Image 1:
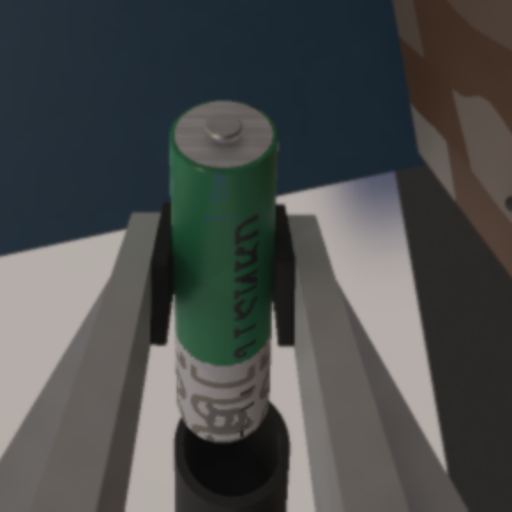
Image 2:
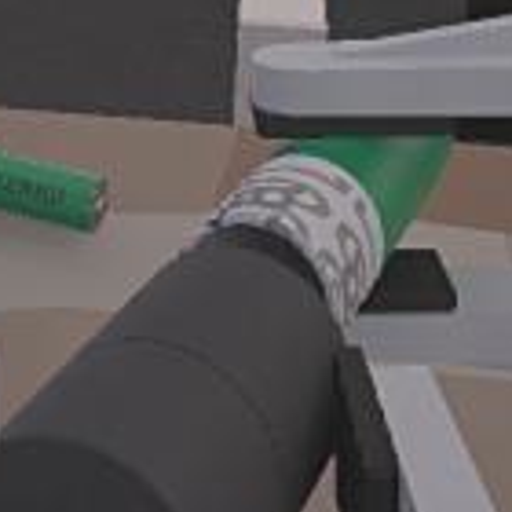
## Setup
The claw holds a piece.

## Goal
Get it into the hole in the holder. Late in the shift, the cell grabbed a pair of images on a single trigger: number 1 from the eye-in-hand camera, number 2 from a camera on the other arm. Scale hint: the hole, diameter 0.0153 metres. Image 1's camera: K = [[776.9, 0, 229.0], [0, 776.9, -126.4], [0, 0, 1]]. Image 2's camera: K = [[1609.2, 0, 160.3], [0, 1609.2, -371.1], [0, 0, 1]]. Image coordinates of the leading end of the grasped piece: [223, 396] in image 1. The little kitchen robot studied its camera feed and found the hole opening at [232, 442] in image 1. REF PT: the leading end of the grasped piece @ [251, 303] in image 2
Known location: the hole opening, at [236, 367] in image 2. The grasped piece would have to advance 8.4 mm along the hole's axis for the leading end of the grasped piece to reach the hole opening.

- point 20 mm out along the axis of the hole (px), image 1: [233, 351]
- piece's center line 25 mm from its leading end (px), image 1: [223, 275]
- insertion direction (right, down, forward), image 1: [-0.01, 0.93, 0.36]
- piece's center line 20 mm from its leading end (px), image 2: [317, 220]
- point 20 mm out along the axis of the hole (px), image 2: [308, 272]
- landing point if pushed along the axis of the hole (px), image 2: [218, 345]
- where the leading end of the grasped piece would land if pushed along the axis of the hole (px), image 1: [222, 432]

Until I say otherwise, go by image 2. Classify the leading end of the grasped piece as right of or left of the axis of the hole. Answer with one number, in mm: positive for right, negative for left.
-1

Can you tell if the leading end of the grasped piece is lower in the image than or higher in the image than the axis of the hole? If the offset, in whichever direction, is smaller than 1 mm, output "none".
higher

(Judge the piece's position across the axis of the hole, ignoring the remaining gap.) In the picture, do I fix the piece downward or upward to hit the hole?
Fix it downward in the picture.

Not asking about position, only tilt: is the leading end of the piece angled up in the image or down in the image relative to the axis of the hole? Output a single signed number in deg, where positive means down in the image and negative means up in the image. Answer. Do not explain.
0

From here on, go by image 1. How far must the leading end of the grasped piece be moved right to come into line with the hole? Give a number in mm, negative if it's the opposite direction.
1

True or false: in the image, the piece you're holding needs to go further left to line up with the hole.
False
